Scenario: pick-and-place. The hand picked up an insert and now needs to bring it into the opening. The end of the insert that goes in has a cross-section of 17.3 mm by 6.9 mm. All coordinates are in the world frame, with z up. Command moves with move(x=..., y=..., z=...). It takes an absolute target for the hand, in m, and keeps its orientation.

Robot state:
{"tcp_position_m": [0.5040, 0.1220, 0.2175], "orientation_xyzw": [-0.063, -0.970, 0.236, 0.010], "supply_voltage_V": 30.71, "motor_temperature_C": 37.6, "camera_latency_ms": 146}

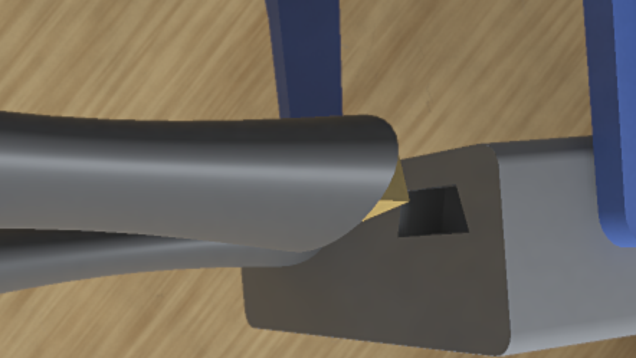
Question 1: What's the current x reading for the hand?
0.5040 m

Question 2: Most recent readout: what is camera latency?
146 ms

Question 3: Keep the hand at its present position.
move(x=0.5040, y=0.1220, z=0.2175)
